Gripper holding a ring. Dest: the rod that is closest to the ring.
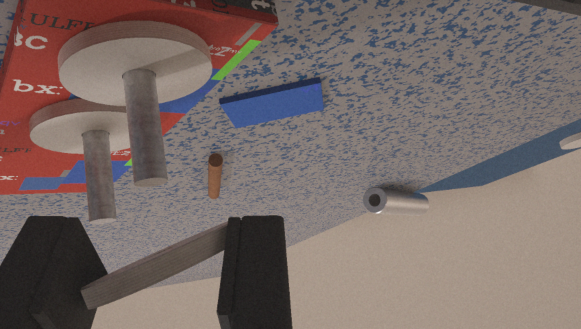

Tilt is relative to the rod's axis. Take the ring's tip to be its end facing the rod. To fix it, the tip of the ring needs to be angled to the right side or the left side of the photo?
It needs to be angled to the right side.
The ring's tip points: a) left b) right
a
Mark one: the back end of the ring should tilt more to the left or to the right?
left
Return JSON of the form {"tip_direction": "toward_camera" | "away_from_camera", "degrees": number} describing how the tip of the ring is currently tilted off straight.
{"tip_direction": "toward_camera", "degrees": 9.0}
